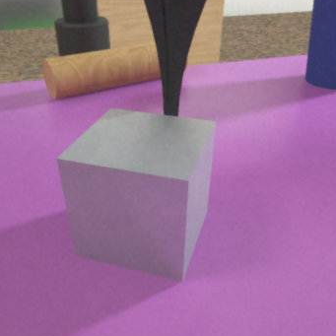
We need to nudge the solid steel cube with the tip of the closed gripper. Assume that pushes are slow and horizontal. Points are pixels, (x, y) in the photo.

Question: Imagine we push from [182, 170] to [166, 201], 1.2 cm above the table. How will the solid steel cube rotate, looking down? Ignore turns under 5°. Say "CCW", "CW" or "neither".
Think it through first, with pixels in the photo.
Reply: In the photo, it goes mostly down.
The center of mass is at [144, 189]. Projected to the push's height, it's at [145, 215].
The push's line passes right of the center of mass.
Pushing down, right of the center of mass, turns it clockwise.
Answer: CW
